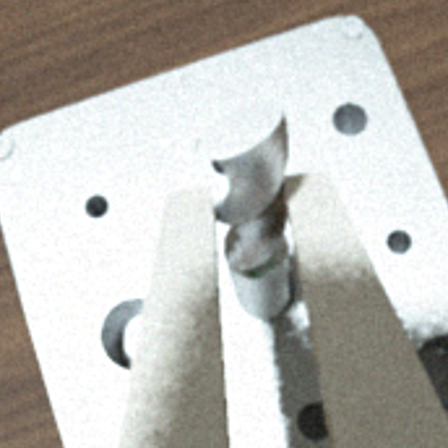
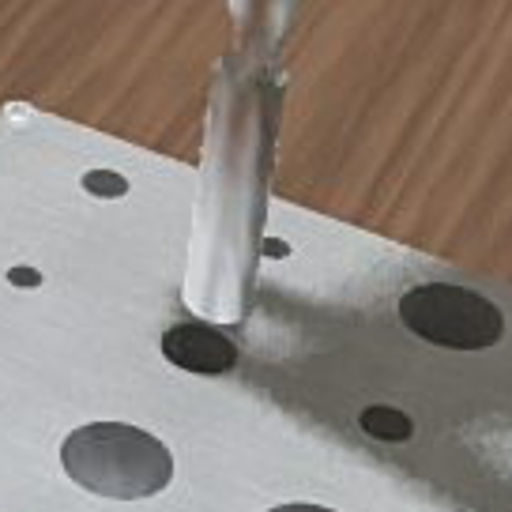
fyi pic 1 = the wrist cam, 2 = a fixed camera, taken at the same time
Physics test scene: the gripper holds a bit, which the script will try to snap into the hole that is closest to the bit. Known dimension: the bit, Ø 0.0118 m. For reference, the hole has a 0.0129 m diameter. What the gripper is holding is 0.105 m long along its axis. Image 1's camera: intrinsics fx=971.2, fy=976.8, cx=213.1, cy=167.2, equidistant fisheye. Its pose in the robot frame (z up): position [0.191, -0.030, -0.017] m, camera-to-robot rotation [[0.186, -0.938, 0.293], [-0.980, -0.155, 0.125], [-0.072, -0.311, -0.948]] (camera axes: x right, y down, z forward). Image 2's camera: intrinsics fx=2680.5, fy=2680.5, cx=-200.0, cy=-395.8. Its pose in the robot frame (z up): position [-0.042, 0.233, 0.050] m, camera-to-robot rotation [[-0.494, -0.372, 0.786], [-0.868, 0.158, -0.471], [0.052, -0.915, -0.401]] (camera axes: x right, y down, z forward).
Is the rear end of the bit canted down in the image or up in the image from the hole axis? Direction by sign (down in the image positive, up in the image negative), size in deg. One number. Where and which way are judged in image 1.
0

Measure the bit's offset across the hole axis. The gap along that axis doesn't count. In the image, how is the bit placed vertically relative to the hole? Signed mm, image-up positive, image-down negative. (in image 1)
-3.6 mm

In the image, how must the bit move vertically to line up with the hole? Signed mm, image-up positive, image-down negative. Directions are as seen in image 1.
+3.6 mm
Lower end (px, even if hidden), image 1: [261, 294]
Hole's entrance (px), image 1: [269, 288]
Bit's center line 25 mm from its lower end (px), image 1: [258, 271]
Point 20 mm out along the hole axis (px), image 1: [267, 270]
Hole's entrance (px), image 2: [199, 347]
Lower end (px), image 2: [217, 306]
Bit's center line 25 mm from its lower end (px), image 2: [235, 180]
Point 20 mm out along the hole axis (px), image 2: [212, 250]
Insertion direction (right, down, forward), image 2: [-0.05, 0.91, 0.40]
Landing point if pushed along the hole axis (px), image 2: [209, 362]
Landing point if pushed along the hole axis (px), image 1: [262, 304]
